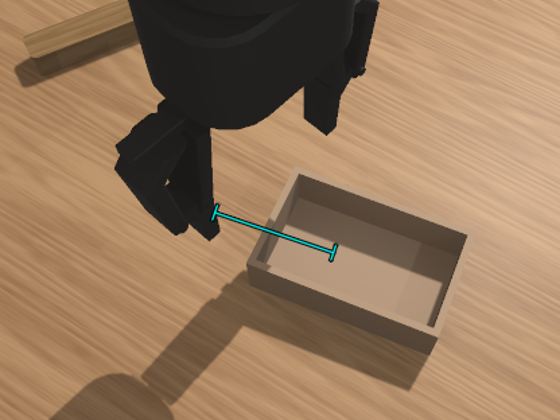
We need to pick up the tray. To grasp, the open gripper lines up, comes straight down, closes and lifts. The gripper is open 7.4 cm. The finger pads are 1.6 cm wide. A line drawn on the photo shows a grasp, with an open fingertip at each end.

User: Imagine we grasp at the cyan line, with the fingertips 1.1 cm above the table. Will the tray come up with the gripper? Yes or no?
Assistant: Yes
